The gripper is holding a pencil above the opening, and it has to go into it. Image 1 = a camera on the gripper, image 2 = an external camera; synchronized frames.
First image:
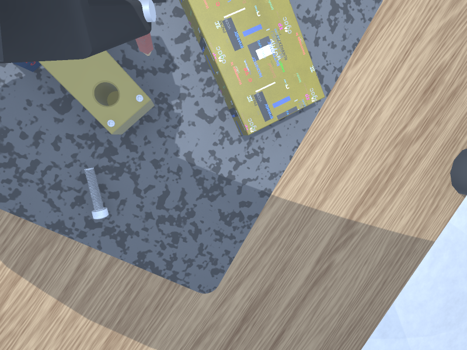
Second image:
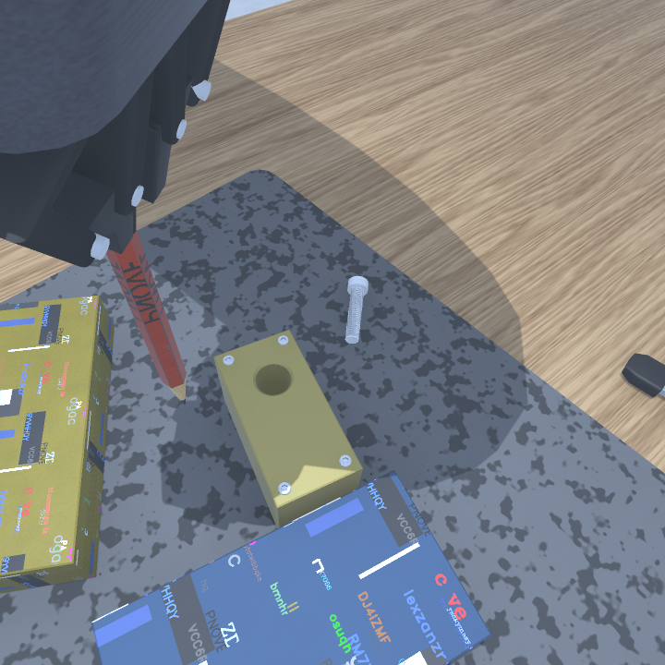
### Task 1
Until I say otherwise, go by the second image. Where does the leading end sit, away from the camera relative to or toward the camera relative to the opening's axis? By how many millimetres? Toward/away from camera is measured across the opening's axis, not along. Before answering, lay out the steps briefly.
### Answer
The second image: leading end at (184, 403), opening at (273, 378)
The first image: leading end at (148, 55), opening at (106, 93)
Let g be the gap along the axis, d the offset away from the second image's camera, and s the offset to the right in the second image
s ≈ -39.2 mm
In the second image it looks -7.0 mm out along the axis: 0.5 g + 0.85 d + 0.14 s = -7.0
In the first image it looks -9.9 mm out along the axis: 0.24 g - 0.89 d + 0.4 s = -9.9
Solving: g = 5.5 mm, d = -5.0 mm
Final answer: Toward, 5.0 mm
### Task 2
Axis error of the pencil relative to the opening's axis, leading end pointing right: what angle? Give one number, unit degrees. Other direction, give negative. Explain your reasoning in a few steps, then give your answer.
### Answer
Leading end at (184, 403)
50 mm back along its center line: (158, 336)
If it were straight, that would be at (158, 336)
The difference has a component of 0.0 px right
At about 3.04 px/mm, that's 0.0 / 3.04 = 0.0 mm
Its rear end leans asin(0.0 / 50) = 0° that way
Final answer: 0
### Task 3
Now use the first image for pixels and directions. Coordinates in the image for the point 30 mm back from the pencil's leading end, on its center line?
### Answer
(144, 41)
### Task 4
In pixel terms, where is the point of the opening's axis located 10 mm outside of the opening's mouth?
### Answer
(102, 91)
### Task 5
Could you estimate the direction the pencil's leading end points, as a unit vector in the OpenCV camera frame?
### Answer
[-0.22, -0.14, 0.97]
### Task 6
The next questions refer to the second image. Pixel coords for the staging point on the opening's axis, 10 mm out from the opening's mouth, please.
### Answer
(272, 366)
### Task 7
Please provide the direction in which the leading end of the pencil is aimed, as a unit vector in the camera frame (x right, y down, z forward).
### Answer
[-0.05, 0.57, 0.82]
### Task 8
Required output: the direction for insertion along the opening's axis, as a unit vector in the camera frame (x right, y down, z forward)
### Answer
[-0.05, 0.57, 0.82]
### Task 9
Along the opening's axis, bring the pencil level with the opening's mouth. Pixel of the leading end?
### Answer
(187, 409)
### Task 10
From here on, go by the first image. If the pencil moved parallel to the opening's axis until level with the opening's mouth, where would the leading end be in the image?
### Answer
(149, 58)
